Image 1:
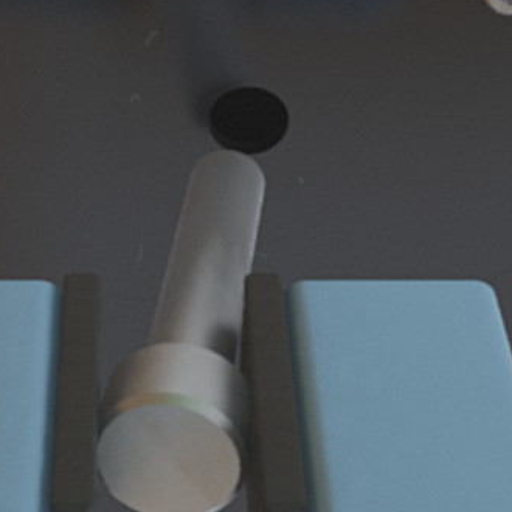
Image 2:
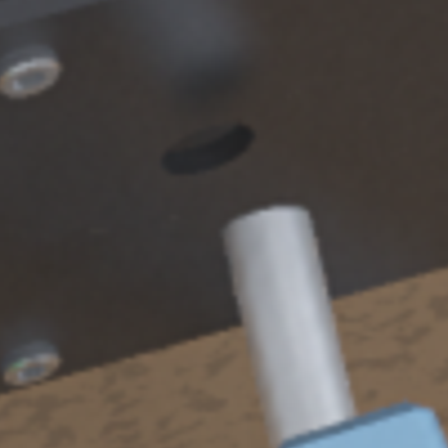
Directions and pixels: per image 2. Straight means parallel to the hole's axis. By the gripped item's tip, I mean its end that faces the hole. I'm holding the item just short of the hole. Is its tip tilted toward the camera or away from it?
Toward the camera.
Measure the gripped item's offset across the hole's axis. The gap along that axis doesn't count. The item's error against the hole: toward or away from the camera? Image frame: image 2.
Away
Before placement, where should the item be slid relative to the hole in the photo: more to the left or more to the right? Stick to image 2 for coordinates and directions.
It should be slid more to the left.
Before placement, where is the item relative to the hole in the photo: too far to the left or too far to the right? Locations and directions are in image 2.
It's too far to the right.
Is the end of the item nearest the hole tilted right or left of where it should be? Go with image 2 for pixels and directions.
right
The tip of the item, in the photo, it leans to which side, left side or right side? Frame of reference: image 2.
right
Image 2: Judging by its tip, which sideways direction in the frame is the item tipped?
Right
